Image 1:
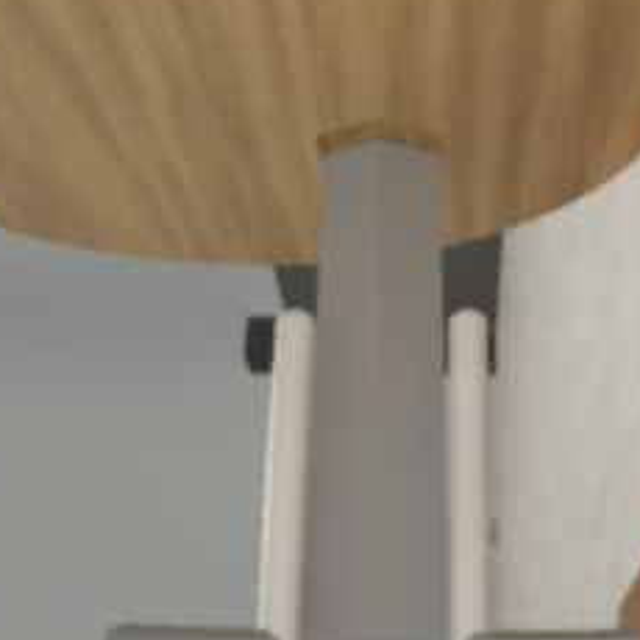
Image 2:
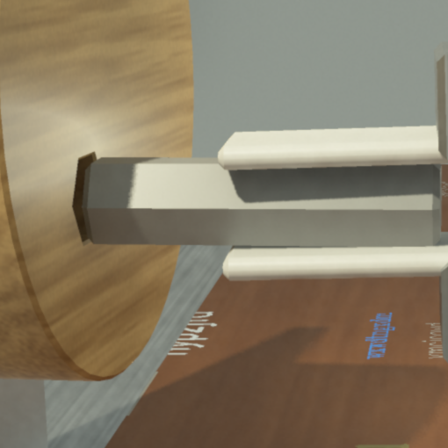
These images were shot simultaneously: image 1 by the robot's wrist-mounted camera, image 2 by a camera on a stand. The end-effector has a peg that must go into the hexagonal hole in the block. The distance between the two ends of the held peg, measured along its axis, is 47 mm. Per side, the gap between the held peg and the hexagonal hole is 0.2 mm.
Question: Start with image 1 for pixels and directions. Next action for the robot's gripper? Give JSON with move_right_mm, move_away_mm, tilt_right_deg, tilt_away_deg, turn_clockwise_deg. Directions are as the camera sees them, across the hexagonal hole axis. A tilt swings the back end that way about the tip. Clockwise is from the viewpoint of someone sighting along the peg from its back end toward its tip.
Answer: {"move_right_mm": -0.1, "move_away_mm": -1.5, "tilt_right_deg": -1, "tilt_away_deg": 6, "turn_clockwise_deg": 0}
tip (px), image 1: [381, 166]
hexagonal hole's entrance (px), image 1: [380, 152]
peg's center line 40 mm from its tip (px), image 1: [383, 578]
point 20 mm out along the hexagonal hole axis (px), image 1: [376, 353]
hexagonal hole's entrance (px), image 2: [89, 198]
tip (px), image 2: [90, 200]
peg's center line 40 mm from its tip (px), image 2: [385, 201]
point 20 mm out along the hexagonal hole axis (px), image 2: [230, 197]
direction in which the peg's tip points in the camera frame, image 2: [-0.99, -0.01, 0.17]
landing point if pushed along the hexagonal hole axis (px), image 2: [85, 200]
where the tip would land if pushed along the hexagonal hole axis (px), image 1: [382, 159]
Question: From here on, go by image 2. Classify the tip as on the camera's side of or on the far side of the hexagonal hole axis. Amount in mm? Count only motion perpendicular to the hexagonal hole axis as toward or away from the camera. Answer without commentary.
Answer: camera's side, 1.4 mm
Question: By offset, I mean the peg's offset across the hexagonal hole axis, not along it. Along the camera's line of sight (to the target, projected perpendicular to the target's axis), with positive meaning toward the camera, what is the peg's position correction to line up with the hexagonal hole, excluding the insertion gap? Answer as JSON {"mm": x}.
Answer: {"mm": -1.4}
